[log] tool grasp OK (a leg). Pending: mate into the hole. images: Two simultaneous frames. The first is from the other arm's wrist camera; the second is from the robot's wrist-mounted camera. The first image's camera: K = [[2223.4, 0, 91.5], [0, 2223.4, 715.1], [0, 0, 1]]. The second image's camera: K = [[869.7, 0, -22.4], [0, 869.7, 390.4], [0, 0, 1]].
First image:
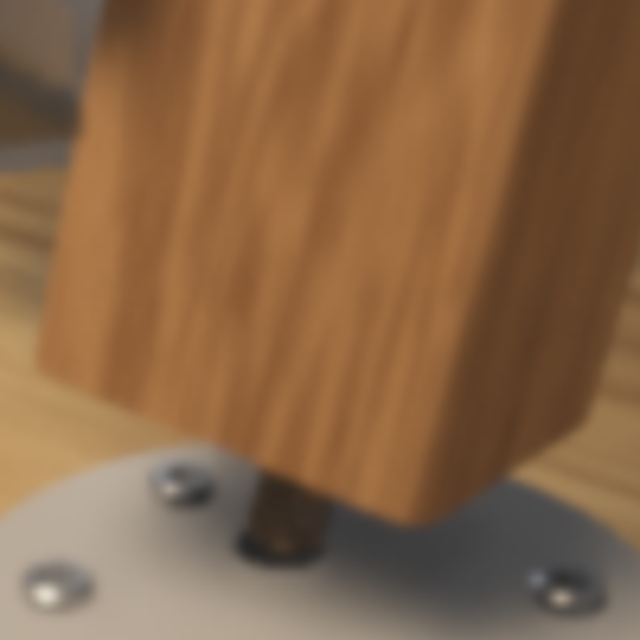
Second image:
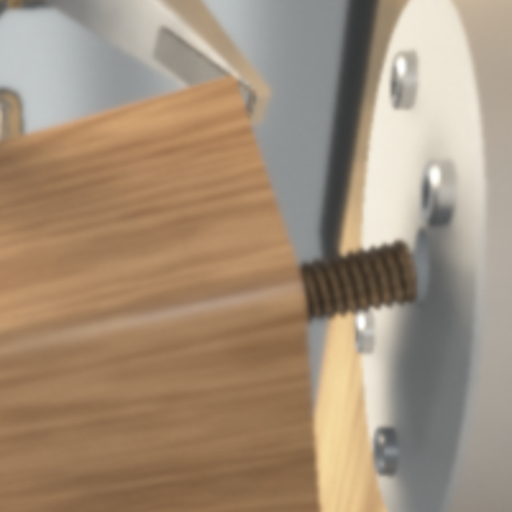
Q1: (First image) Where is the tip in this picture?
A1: [284, 534]

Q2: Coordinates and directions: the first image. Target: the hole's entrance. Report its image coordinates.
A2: [280, 546]

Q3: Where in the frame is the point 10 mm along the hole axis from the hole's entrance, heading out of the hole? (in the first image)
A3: [287, 421]

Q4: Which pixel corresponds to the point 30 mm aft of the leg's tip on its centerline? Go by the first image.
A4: [385, 126]

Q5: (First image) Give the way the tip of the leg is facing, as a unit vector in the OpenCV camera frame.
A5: [-0.18, 0.85, 0.49]

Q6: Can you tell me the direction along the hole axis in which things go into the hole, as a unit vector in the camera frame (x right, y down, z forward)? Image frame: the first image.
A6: [0.00, 0.84, 0.55]

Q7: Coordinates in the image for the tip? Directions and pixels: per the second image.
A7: [408, 271]

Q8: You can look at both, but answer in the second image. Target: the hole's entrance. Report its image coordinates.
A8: [419, 267]

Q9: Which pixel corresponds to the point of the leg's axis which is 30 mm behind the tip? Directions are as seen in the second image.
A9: [73, 340]

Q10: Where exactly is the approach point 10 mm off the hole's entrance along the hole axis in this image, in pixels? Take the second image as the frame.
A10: [298, 272]

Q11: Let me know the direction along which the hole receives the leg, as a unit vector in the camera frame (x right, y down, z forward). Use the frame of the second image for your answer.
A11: [0.96, 0.00, -0.27]

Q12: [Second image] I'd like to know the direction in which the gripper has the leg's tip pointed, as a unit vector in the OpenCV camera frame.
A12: [0.95, -0.19, -0.25]

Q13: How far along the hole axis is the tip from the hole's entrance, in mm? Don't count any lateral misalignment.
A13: 0.9 mm

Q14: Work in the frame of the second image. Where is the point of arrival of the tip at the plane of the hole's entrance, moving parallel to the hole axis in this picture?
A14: [420, 270]

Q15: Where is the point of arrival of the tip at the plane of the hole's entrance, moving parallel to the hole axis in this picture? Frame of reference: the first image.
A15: [283, 546]

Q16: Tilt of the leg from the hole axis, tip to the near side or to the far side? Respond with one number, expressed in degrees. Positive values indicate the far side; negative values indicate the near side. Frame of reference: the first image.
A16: -4.3

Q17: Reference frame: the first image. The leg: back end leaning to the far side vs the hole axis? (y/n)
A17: yes
